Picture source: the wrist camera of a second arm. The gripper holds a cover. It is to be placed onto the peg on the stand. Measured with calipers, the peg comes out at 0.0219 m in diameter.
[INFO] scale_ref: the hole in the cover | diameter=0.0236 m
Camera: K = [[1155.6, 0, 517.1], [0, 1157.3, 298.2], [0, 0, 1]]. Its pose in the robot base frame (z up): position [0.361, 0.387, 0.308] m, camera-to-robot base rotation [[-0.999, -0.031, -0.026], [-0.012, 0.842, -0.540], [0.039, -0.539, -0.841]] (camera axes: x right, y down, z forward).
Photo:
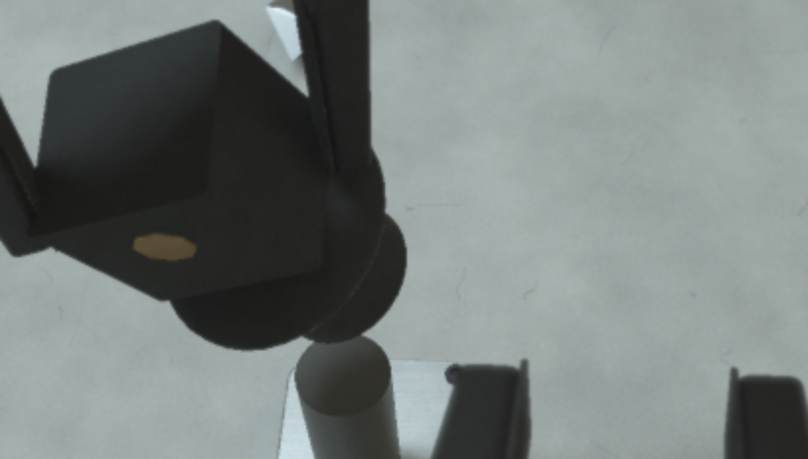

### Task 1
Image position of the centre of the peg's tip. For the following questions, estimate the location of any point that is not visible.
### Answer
(342, 373)
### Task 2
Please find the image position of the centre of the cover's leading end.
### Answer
(342, 272)
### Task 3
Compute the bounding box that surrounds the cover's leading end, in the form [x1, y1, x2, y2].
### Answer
[279, 204, 407, 344]
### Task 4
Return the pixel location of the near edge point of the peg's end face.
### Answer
(350, 415)
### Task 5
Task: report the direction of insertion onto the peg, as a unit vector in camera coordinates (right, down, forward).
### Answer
[-0.04, 0.54, 0.84]
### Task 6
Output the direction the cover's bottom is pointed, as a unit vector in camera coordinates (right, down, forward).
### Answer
[0.40, 0.33, 0.86]
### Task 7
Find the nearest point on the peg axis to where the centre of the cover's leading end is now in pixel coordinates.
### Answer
(323, 267)
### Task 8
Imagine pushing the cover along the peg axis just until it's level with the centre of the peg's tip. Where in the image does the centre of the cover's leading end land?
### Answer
(358, 378)
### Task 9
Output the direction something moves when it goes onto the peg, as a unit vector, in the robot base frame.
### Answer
[0.00, 0.00, -1.00]
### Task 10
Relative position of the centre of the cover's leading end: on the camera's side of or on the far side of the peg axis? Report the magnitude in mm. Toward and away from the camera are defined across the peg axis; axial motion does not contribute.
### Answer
2 mm to the camera's side
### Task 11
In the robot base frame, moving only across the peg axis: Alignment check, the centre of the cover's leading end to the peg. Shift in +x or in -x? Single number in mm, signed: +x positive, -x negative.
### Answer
+4
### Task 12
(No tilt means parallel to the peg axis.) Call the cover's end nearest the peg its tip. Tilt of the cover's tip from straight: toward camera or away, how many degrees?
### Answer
Away, 5°
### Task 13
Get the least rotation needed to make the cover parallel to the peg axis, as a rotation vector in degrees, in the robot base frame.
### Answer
[11, -26, 0]
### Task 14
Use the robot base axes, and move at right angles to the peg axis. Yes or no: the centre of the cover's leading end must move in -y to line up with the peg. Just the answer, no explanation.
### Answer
Yes
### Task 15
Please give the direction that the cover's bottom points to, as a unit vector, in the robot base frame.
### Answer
[-0.43, -0.19, -0.88]
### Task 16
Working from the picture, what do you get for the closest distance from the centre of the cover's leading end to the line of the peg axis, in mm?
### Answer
4
